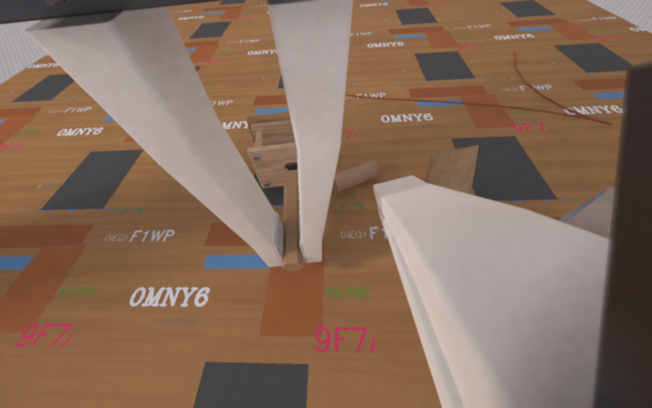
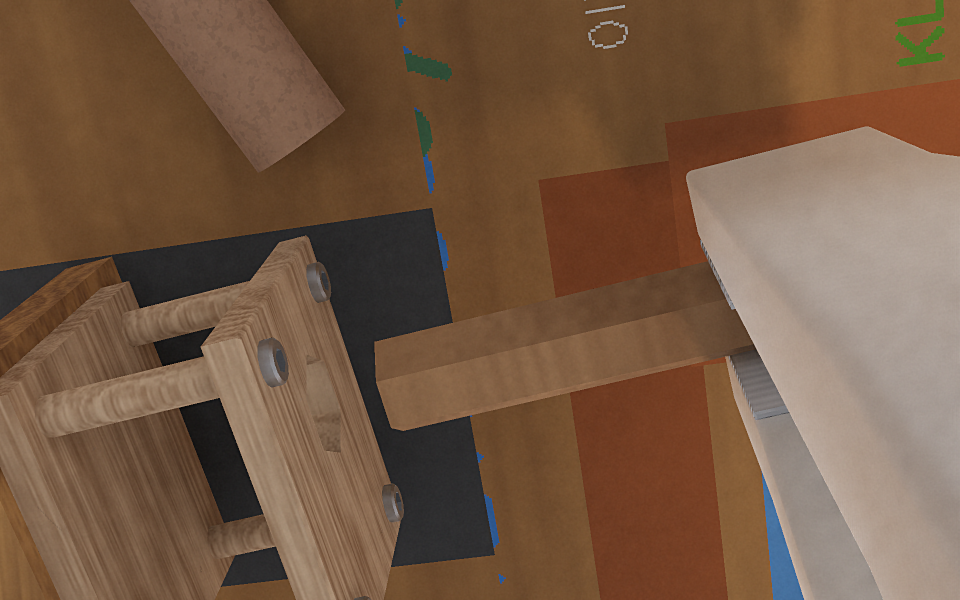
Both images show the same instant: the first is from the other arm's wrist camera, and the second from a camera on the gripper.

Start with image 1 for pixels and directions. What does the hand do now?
It's lined up and straight, so slide it straight in.
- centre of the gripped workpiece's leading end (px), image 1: (292, 177)
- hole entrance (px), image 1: (292, 168)
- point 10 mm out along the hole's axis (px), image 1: (292, 178)
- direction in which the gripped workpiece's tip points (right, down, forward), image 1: [-0.08, -0.80, 0.60]
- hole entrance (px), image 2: (324, 404)
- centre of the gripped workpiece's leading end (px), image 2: (389, 386)
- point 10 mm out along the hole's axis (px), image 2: (398, 386)
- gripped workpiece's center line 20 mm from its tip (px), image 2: (540, 351)
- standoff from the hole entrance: 9 mm
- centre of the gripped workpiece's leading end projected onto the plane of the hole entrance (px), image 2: (323, 402)
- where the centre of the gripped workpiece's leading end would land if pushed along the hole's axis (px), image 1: (292, 168)
